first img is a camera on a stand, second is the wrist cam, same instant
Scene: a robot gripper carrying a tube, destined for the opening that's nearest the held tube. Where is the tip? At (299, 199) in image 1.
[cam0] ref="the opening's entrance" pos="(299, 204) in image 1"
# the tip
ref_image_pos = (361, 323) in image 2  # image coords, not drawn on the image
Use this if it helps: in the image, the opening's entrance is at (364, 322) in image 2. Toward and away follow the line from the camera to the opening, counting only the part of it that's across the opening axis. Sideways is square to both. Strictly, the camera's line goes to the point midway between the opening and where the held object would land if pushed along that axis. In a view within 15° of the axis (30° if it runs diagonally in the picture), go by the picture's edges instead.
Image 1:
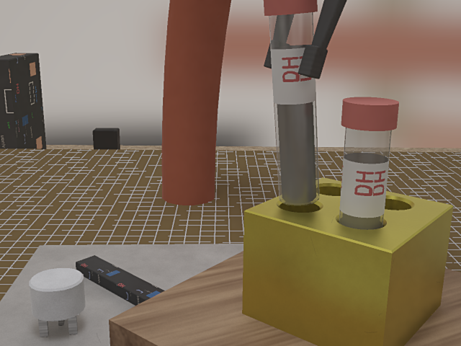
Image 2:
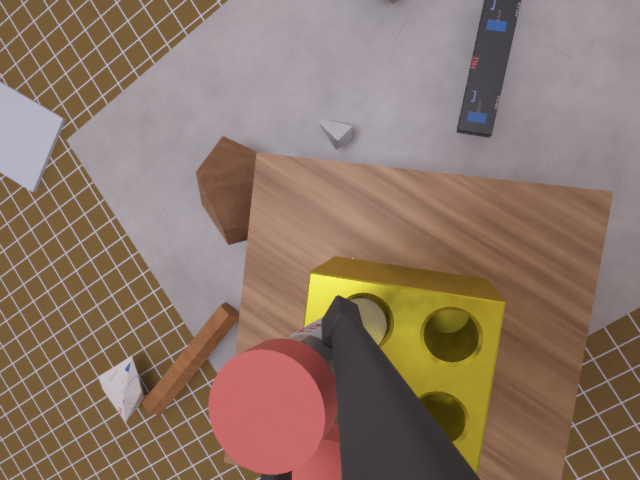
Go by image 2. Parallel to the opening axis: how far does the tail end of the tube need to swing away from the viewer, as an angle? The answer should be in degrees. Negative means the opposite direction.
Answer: +2.2
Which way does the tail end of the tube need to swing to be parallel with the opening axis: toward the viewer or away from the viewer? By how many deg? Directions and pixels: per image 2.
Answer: away, 2.2 degrees
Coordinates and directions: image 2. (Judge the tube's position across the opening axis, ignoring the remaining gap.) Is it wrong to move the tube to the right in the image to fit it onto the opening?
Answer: No
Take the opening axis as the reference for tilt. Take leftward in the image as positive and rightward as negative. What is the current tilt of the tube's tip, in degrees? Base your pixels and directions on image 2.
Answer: -4.7°
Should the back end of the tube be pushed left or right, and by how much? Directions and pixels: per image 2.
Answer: Right, 4.7°
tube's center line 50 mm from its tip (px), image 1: (295, 108)
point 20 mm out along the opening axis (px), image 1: (301, 169)
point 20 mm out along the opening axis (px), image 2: (357, 334)
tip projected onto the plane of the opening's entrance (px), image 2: (362, 321)
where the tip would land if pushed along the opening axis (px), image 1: (299, 205)
